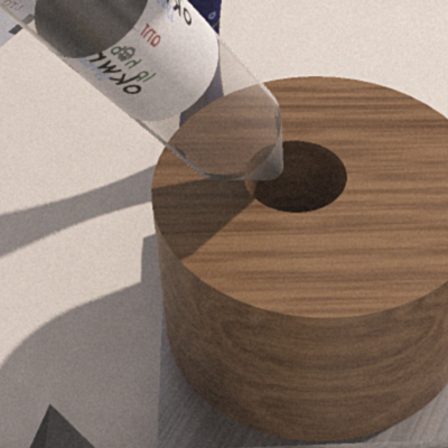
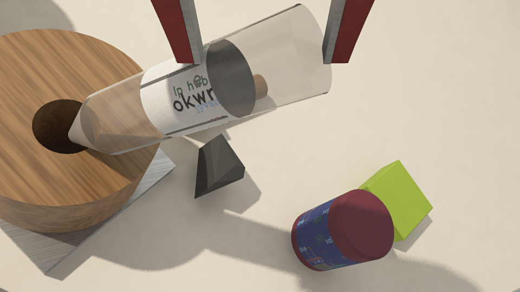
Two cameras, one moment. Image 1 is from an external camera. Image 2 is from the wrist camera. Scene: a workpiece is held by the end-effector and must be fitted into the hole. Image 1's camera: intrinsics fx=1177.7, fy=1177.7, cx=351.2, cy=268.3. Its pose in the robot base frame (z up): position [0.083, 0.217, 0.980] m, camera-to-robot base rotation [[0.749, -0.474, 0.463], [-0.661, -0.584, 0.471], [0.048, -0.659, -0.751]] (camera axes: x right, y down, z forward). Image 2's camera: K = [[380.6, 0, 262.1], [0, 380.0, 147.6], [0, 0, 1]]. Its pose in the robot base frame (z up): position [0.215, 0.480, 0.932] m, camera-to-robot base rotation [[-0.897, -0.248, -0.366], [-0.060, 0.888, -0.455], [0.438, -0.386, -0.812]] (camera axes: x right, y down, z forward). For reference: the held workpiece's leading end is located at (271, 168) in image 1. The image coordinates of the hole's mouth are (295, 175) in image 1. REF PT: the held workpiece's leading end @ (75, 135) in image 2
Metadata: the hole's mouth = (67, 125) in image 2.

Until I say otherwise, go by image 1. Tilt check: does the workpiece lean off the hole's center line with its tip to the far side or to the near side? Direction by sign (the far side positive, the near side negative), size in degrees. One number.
21
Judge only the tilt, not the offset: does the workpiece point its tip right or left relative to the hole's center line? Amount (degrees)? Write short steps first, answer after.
Tip at (271, 168)
50 mm back along its center line: (185, 86)
If it were straight, that would be at (271, 20)
The difference has a component of 84.0 px left
At about 4.17 px/mm, that's 84.0 / 4.17 = 20.1 mm
Its top leans asin(20.1 / 50) = 24° that way, so its tip points right
Answer: 24° right
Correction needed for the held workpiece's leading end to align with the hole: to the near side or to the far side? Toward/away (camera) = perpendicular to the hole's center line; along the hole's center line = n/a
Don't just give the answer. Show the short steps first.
Image 1: tip at (271, 168), hole at (295, 175)
Image 2: tip at (75, 135), hole at (67, 125)
Let g be the gap along the axis, d the offset away from image 1's camera, and s the offset to the right in image 1
s ≈ -6.6 mm
In image 1 it looks 1.8 mm out along the axis: 0.72 g + 0.7 d + 0.01 s = 1.8
In image 2 it looks -4.2 mm out along the axis: 0.43 g - 0.55 d + 0.71 s = -4.2
Solving: g = 2.0 mm, d = 0.6 mm
Answer: Near side
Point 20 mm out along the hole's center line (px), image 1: (296, 121)
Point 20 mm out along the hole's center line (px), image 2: (68, 105)
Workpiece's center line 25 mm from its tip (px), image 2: (110, 123)
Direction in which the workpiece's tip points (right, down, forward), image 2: [-0.84, 0.20, 0.50]
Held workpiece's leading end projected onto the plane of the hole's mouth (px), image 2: (75, 137)
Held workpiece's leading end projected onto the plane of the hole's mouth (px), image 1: (271, 173)
